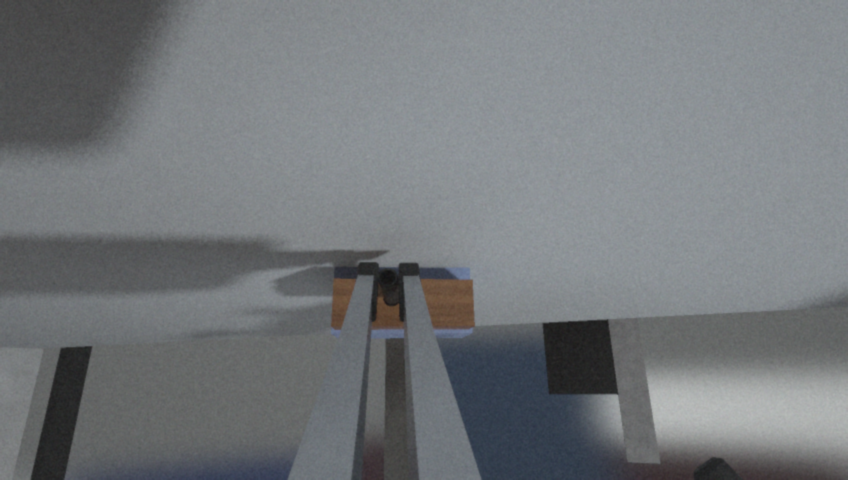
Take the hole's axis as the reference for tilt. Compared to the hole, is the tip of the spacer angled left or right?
Right.
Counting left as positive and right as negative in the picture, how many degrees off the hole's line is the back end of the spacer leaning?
4°
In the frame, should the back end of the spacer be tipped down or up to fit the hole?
down
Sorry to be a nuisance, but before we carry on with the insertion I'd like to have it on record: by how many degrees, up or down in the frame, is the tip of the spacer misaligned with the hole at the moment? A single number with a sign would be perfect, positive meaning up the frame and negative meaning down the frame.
-4°
